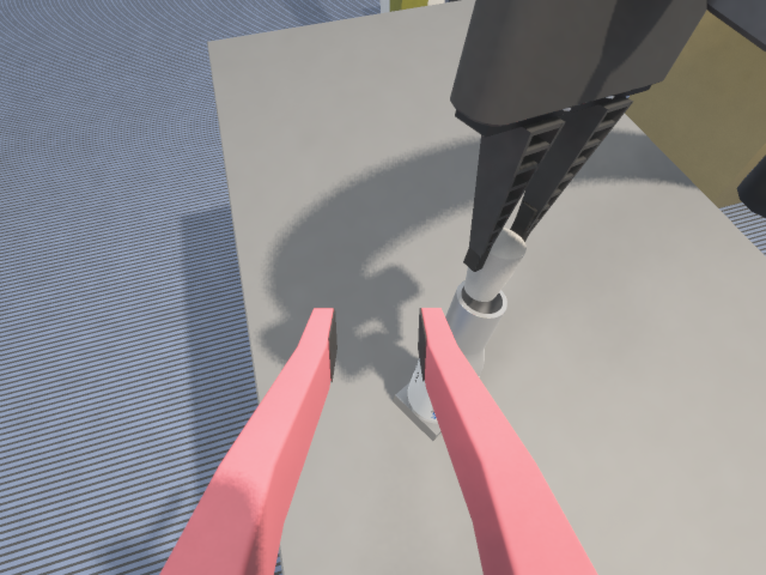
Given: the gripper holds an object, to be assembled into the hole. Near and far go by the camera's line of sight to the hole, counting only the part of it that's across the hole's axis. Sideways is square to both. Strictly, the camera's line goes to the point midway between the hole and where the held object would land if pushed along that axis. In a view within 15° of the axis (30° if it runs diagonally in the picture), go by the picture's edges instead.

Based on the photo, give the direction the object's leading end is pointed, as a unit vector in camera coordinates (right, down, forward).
[-0.15, 0.67, 0.73]
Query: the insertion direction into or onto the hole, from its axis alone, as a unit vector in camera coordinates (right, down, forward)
[-0.15, 0.66, 0.73]
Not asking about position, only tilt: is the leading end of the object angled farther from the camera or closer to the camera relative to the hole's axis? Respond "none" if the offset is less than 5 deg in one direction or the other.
none
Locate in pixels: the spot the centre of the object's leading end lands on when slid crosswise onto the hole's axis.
[483, 293]
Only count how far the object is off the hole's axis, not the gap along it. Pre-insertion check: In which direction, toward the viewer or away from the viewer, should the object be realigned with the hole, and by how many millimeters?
Toward the viewer, 2.1 mm
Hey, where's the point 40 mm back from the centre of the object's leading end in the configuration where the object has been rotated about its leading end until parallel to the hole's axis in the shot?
[500, 245]
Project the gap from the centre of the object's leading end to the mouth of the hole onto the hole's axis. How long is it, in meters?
0.0037 m
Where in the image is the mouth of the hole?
[482, 297]
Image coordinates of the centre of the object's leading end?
[480, 289]
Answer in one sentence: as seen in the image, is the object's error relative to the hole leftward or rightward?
Its error is leftward.
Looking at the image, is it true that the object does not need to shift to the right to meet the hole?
No
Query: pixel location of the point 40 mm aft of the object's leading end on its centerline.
[500, 245]
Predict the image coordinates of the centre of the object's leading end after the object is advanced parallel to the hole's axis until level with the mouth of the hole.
[478, 293]
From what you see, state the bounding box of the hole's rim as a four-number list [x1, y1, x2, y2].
[461, 281, 502, 313]
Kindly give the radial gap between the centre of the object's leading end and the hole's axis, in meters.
0.0040 m
